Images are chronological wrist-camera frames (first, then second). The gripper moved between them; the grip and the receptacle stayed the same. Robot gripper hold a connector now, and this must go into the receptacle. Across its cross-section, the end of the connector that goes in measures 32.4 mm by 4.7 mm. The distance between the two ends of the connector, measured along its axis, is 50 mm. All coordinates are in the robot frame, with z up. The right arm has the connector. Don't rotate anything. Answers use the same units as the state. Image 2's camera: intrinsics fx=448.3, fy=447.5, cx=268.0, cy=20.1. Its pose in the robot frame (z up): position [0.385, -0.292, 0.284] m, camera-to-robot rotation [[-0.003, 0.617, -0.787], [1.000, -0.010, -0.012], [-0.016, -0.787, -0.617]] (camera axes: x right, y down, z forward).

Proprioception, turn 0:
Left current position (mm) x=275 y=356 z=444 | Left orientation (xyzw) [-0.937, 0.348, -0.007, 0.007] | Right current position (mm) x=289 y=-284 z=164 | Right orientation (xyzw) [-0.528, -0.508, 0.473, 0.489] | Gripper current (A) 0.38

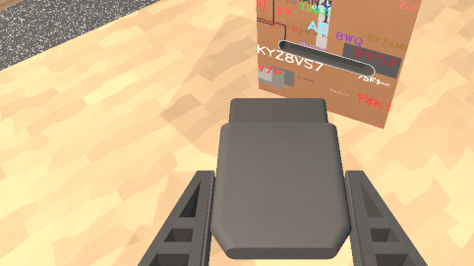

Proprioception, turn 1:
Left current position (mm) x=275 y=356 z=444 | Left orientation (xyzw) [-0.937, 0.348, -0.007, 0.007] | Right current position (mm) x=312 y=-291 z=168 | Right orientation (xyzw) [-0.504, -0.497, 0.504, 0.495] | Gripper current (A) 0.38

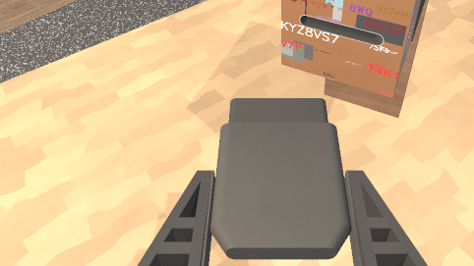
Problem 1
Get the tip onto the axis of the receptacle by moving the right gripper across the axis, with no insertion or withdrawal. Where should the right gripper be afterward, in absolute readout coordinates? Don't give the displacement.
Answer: x=316 y=-282 z=174

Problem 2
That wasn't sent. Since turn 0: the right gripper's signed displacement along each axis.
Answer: x=23 y=-7 z=4
